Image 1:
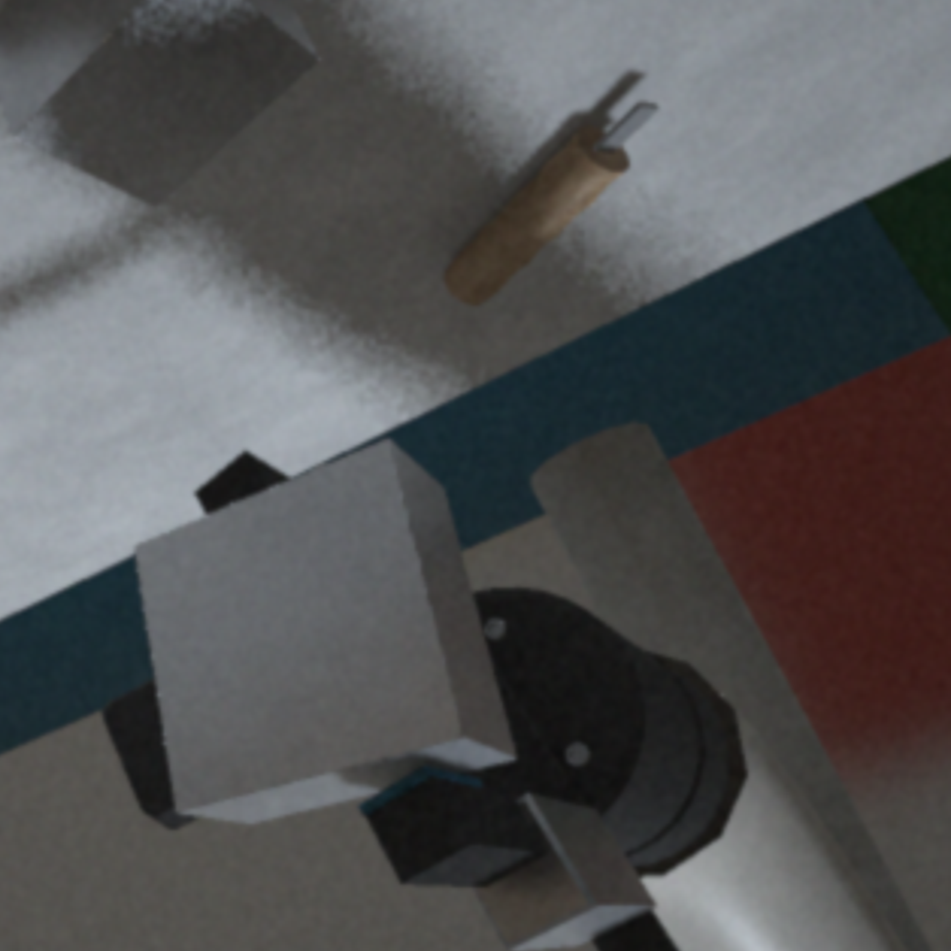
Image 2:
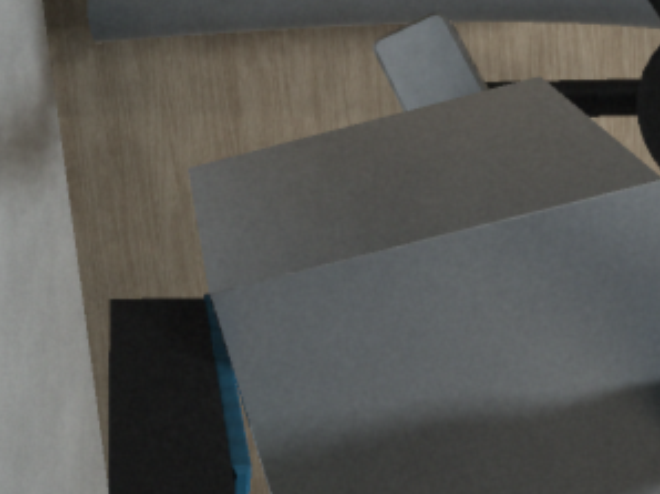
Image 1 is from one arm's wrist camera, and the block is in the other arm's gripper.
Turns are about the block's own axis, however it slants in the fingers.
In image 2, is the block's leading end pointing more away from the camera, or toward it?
away
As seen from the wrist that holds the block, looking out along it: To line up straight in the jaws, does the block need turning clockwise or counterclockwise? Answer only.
clockwise
